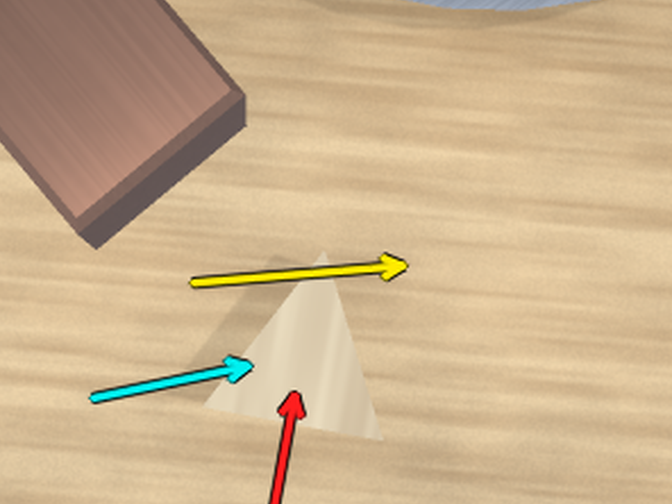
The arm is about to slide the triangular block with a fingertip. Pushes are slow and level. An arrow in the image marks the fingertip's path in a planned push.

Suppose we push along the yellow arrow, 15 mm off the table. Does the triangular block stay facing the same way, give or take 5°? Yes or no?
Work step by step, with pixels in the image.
The push goes from [193, 282] to [402, 265].
In the image, it goes mostly right.
The center of mass is at [300, 366].
The push's line passes above the center of mass.
Pushing right, above the center of mass, turns it clockwise.
Answer: No
